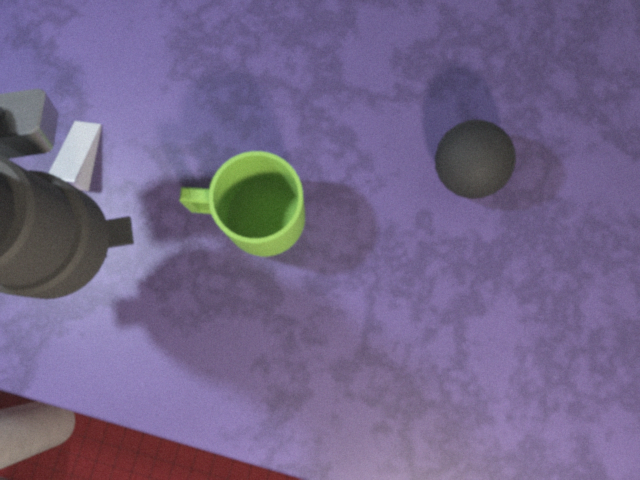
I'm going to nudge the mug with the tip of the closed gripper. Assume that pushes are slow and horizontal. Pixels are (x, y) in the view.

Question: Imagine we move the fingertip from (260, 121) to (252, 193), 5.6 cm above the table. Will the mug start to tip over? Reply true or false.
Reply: false
